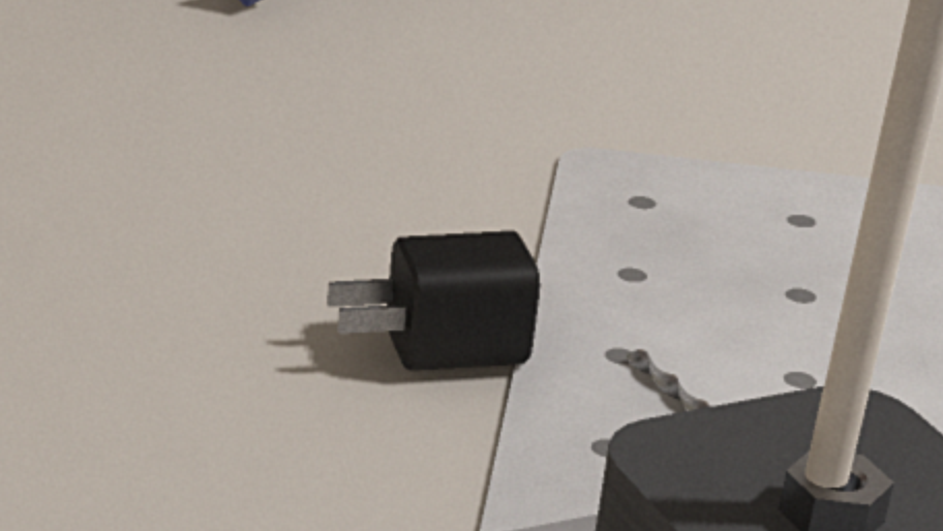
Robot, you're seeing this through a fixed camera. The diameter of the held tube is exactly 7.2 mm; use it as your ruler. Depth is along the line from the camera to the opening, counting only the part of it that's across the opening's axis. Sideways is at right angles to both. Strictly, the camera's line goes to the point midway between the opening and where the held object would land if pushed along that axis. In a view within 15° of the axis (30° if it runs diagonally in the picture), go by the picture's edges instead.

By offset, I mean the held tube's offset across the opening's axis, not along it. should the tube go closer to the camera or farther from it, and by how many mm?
farther from the camera, 1 mm
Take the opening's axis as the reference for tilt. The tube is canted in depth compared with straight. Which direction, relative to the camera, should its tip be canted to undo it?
Toward the camera
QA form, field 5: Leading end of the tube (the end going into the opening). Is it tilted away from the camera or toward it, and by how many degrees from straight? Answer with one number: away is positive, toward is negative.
2°
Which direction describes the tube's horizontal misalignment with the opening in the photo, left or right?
Left
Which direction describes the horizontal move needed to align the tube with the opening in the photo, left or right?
Right
